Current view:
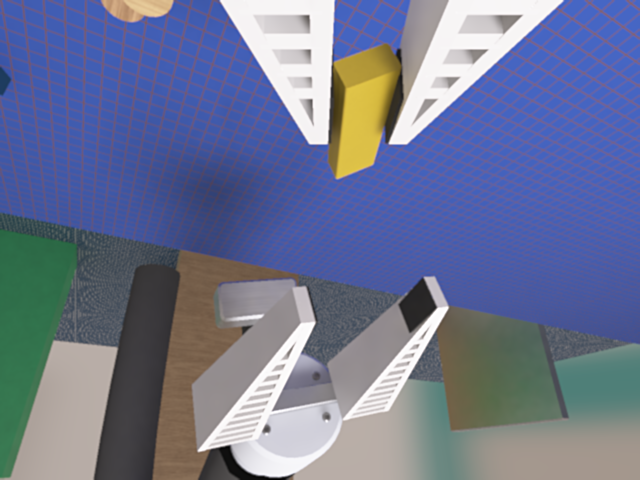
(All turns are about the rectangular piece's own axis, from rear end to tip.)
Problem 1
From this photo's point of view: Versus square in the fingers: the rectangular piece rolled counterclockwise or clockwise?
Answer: counterclockwise
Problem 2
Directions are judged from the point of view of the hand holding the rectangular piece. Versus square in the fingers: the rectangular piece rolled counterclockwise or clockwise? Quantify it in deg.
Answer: counterclockwise, 23.7°
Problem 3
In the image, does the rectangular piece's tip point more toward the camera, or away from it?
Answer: away
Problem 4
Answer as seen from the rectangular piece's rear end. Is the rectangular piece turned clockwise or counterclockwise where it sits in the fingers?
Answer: counterclockwise
